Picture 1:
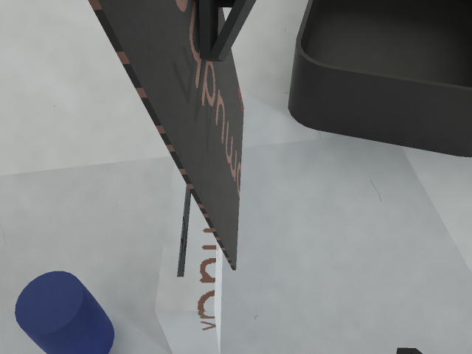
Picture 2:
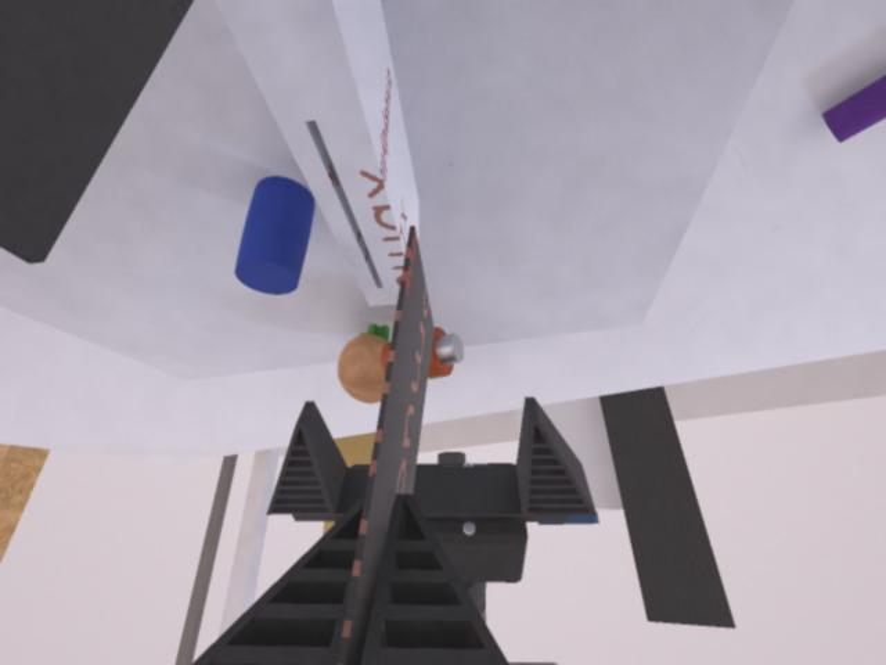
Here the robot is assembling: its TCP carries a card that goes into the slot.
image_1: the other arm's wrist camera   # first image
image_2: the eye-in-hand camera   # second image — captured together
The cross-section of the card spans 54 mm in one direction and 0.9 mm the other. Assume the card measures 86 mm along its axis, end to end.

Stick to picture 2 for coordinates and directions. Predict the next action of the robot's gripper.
Tilt the card's back end 6° right and 11° to the near side, pivoting on its leading end. Roll it 3° counterclockwise, as seen from its back end. Move the card 17.9 mm left and 0.8 mm to the near side. Then guide it straight in.

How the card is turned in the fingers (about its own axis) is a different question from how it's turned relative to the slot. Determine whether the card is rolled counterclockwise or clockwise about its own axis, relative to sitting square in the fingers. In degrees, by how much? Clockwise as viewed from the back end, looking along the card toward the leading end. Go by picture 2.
counterclockwise, 1°
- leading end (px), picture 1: (239, 180)
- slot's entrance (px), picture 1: (187, 199)
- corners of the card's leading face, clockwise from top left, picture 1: (241, 111), (243, 111), (236, 265), (233, 265)
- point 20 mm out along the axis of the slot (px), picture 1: (181, 160)
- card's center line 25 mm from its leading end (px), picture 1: (223, 129)
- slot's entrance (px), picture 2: (354, 226)
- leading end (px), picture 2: (425, 291)
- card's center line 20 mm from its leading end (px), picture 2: (413, 373)
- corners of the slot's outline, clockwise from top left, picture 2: (305, 123), (316, 122), (383, 287), (377, 287)
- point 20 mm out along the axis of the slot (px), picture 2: (346, 294)
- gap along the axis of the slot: 17.0 mm
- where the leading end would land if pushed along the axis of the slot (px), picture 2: (425, 235)
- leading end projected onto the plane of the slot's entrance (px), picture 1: (238, 212)
